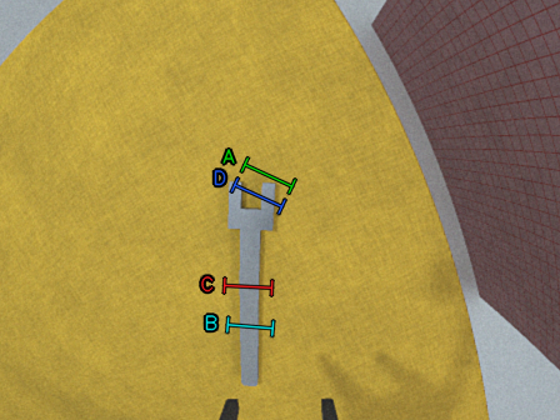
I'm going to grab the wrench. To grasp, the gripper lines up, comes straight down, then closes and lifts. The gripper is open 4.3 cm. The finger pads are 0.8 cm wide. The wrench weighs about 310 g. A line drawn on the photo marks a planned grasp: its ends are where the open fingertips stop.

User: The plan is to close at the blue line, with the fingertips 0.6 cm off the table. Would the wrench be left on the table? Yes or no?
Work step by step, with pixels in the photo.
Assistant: Open fingertips: (234, 185) and (281, 206)
Way in: a finger hits the wrench at (232, 189).
Answer: Yes
